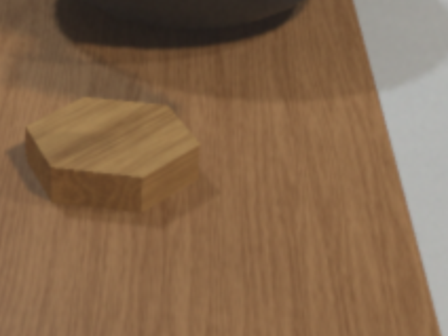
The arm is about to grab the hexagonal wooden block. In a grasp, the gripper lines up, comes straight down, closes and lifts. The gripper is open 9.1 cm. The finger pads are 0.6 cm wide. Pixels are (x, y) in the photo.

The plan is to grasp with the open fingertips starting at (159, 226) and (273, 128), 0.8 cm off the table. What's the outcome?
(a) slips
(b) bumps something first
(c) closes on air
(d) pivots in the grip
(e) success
c
